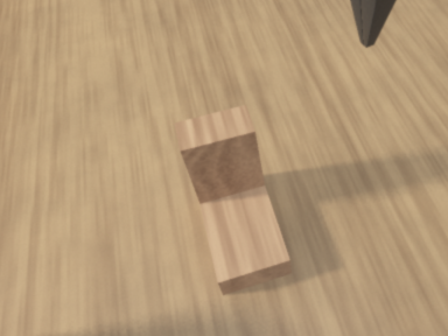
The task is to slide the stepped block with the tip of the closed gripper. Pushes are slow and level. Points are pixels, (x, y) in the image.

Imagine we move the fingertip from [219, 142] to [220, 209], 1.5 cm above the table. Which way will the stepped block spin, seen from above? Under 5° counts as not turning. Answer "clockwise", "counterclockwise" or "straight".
counterclockwise
